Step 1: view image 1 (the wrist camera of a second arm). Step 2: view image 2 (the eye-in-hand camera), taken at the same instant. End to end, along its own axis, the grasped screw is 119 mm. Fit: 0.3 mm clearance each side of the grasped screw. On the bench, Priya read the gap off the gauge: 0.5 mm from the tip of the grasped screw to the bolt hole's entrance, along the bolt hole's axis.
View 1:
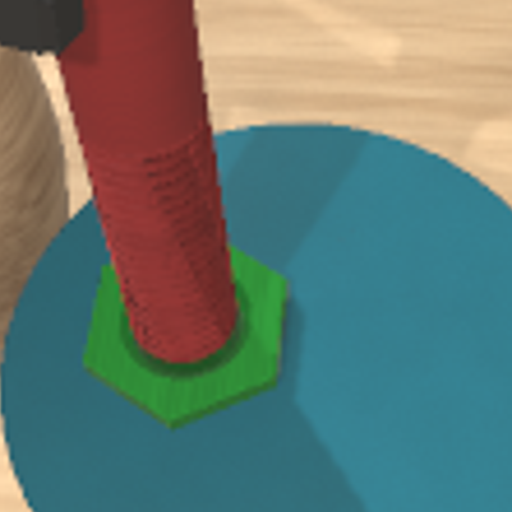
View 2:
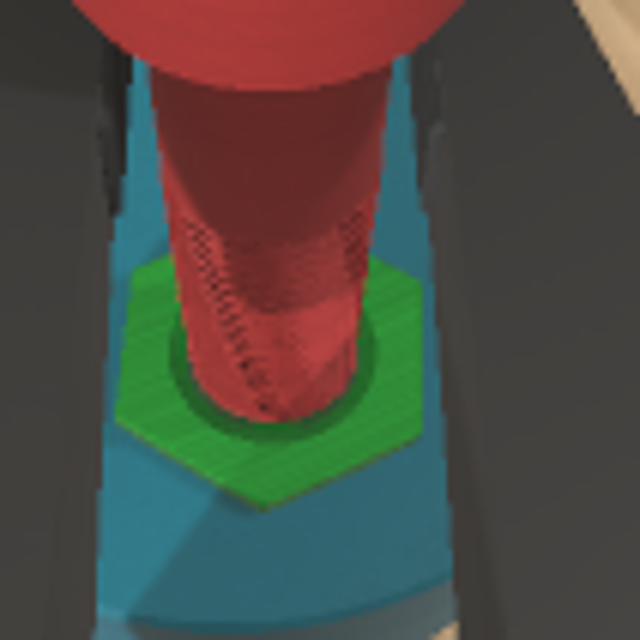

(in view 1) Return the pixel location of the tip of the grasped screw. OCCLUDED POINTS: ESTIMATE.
[184, 317]

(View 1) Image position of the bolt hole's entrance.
[185, 318]

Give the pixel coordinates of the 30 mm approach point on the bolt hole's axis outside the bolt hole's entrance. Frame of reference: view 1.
[165, 226]

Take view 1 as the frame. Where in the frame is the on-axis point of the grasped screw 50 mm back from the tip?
[148, 148]

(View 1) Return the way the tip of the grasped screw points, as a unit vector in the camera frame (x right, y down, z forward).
[-0.01, 0.48, 0.88]

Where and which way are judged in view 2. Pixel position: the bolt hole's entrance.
[272, 351]

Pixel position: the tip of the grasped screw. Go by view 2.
[272, 350]

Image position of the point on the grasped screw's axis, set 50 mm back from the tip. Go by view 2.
[271, 193]

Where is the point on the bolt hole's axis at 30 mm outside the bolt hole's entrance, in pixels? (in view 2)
[271, 267]

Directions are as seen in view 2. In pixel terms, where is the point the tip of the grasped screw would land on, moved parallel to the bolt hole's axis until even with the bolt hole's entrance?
[272, 352]

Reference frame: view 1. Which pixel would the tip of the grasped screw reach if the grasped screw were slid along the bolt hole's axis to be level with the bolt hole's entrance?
[185, 318]

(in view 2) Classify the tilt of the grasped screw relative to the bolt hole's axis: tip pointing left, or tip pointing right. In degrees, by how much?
0°

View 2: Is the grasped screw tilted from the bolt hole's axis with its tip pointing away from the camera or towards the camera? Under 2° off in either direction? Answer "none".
none
